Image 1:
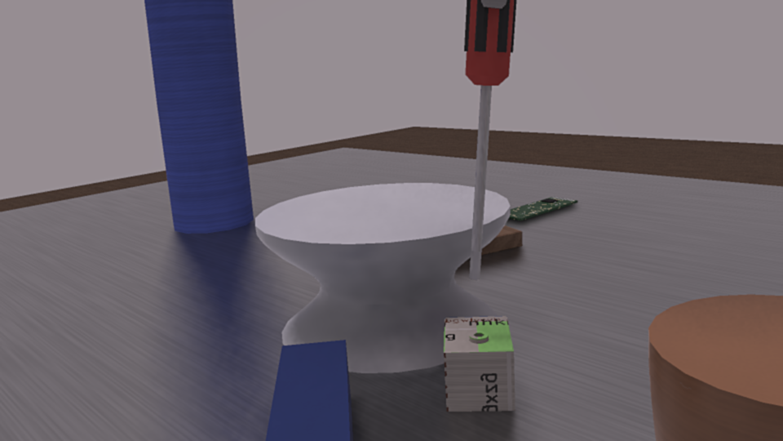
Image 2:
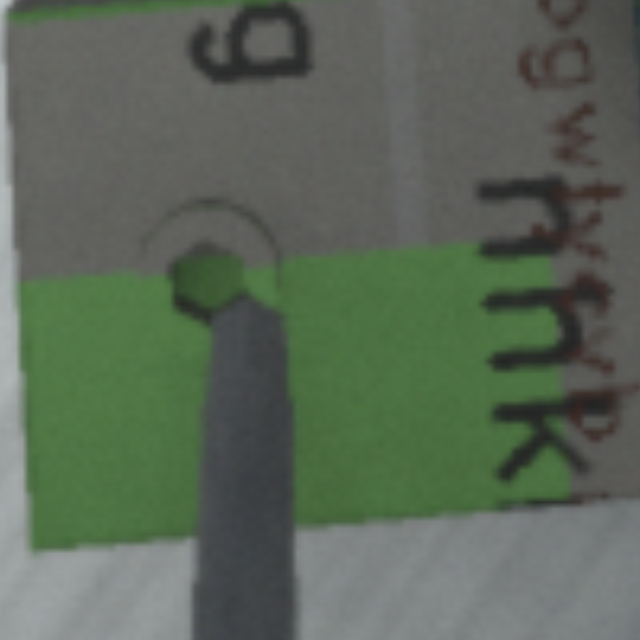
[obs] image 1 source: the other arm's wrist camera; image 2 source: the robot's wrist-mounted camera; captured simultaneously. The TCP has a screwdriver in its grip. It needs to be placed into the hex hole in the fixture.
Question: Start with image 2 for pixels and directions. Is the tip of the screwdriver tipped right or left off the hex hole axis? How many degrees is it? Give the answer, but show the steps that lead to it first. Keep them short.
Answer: Tip at (249, 337)
30 mm back along its center line: (244, 588)
If it were straight, that would be at (223, 499)
The difference has a component of 21.7 px right
At about 29.93 px/mm, that's 21.7 / 29.93 = 0.7 mm
Its rear end leans asin(0.7 / 30) = 1° that way, so its tip points left
Answer: left, 1°
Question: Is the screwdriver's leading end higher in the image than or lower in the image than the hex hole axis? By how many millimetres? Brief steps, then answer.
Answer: Tip at (249, 337), hex hole at (207, 282)
Gap along the axis ≈ 18.9 mm
Pushed straight in, it lands at (261, 260)
Its miss has a component of 22.1 px up in the image
Scale that way ≈ 24.12 px/mm
Offset = 22.1 / 24.12 = 0.9 mm
Answer: higher, 0.9 mm
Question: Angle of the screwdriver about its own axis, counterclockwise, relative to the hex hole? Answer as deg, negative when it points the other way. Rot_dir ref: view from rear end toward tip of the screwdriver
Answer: -3
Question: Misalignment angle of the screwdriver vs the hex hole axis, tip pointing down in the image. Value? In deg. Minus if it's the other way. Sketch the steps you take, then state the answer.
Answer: Tip at (249, 337)
30 mm back along its center line: (244, 588)
If it were straight, that would be at (223, 499)
The difference has a component of 89.5 px down in the image
At about 32.41 px/mm, that's 89.5 / 32.41 = 2.8 mm
Its rear end leans asin(2.8 / 30) = 5° that way, so its tip points up in the image
Answer: -5
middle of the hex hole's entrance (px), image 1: (478, 334)
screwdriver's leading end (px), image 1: (474, 279)
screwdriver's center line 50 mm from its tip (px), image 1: (483, 128)
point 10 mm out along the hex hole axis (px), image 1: (477, 306)
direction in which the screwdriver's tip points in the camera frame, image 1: [-0.03, 0.97, 0.23]
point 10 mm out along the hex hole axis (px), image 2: (199, 322)
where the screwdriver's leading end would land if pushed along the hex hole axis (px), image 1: (476, 332)
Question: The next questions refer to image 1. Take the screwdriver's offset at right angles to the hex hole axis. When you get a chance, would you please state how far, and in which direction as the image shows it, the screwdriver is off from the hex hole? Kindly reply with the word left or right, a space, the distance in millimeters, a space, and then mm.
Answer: left 0.8 mm
